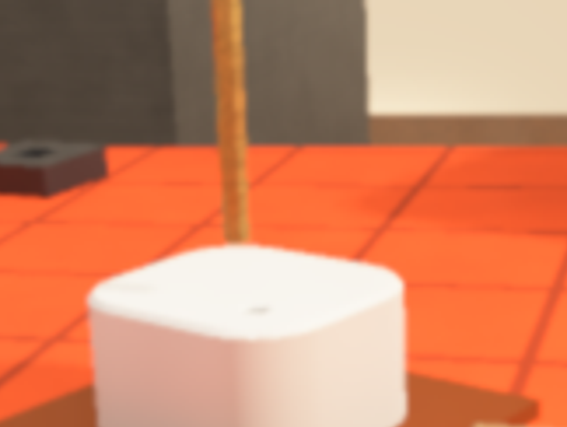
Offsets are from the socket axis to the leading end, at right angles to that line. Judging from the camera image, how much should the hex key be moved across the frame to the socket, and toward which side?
2 mm toward the right
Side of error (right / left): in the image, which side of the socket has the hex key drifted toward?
Left
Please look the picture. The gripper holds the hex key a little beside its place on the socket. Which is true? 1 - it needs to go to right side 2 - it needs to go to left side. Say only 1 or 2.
1
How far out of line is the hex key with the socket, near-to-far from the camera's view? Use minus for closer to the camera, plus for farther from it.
+8 mm
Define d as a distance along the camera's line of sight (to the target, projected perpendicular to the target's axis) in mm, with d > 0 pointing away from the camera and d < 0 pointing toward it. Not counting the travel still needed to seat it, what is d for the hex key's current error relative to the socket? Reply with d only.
8
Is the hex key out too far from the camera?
Yes
